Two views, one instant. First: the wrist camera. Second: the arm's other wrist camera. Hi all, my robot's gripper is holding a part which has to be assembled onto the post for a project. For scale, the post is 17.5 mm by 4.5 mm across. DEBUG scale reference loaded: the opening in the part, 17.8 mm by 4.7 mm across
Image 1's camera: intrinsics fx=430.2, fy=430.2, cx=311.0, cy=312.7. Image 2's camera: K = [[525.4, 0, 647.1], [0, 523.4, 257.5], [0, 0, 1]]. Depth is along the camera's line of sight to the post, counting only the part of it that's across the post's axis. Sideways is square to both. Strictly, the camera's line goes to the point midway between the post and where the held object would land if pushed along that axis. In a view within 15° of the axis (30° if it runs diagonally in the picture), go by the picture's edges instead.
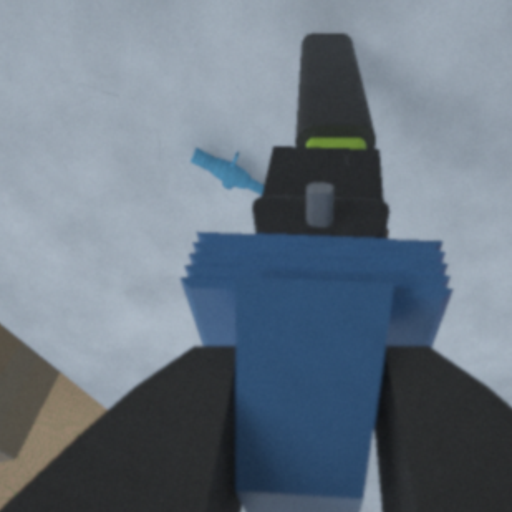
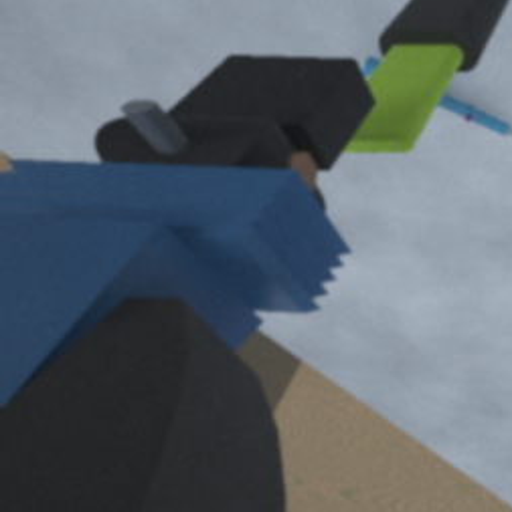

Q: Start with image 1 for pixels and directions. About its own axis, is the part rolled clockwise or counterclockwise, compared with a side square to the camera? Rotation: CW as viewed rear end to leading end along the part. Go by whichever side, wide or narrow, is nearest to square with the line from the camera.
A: Counterclockwise
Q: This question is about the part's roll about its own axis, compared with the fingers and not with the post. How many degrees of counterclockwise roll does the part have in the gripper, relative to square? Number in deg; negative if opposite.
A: 0
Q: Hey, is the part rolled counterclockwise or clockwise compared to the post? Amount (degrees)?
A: 0°
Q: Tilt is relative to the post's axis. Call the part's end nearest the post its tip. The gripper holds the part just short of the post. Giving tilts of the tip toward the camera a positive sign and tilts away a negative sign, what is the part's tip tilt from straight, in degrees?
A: +4°
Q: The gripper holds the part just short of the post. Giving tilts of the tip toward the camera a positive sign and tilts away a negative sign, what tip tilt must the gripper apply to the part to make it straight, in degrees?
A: -4°
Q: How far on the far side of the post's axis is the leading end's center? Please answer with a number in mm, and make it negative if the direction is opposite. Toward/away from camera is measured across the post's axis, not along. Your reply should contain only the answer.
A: -14.6
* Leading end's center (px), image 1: (325, 166)
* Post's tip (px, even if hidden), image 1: (342, 221)
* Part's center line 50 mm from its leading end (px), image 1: (311, 369)
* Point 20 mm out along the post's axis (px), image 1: (347, 276)
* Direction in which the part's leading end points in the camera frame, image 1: [0.06, -0.77, 0.64]
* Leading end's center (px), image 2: (305, 79)
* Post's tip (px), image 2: (365, 146)
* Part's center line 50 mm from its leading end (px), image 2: (90, 326)
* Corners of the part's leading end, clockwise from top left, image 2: (228, 53), (356, 57), (378, 103), (258, 99)
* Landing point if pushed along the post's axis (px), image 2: (308, 76)
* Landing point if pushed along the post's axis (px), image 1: (325, 163)
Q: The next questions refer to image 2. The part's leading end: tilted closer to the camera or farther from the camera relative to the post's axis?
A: Closer
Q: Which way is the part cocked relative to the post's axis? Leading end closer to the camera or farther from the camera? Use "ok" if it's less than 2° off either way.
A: Closer
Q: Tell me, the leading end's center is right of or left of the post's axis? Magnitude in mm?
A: Left, 13.6 mm
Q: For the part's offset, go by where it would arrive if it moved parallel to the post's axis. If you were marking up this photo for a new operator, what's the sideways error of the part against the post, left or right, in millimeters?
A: Left, 13.6 mm
